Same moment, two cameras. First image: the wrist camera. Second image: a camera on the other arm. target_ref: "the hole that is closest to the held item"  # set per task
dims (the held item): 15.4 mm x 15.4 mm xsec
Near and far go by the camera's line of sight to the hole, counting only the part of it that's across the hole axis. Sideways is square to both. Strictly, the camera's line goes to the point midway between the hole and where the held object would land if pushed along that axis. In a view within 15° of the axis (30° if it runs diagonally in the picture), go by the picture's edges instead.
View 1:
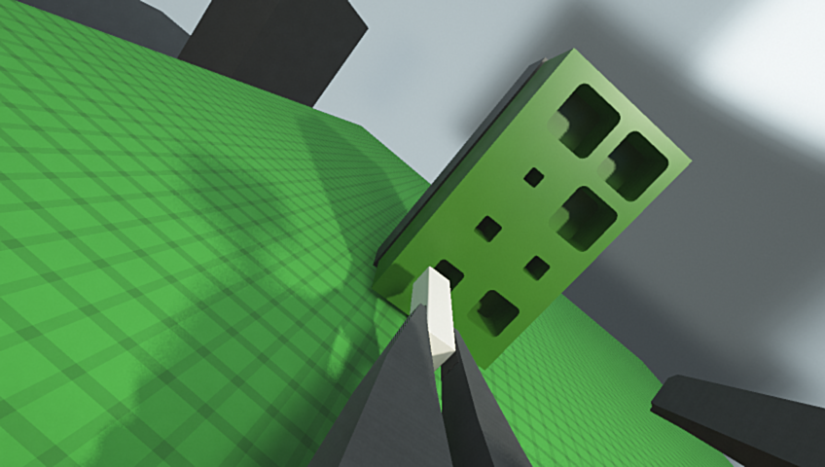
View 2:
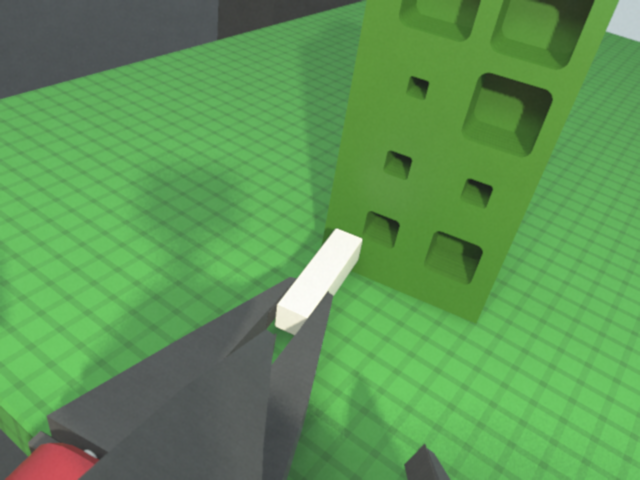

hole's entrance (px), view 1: (445, 277)
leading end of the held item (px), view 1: (431, 283)
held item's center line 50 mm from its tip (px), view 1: (430, 334)
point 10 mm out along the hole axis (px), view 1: (446, 283)
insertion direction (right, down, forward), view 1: [0.00, -0.25, 0.97]
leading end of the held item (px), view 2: (346, 244)
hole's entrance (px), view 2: (380, 230)
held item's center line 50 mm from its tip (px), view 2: (303, 304)
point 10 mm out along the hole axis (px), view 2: (374, 239)
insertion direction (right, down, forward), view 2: [0.43, -0.50, 0.75]
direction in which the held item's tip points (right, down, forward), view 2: [0.44, -0.55, 0.71]
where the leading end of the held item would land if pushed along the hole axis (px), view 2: (361, 225)
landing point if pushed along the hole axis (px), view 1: (430, 269)

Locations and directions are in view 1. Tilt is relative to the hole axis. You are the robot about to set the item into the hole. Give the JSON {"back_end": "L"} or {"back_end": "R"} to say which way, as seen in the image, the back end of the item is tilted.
{"back_end": "L"}

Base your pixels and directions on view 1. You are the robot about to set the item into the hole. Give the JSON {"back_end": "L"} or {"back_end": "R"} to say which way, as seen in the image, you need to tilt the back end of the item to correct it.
{"back_end": "R"}

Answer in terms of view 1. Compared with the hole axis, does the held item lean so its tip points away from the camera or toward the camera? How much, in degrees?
toward, 2.6 degrees

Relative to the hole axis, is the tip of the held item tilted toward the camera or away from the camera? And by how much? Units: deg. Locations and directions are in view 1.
toward, 2.6 degrees

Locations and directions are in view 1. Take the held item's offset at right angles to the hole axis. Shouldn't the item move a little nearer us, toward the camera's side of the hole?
No

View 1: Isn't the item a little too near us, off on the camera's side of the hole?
Yes

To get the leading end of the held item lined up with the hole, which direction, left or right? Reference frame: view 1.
right

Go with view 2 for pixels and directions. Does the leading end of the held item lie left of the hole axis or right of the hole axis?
left
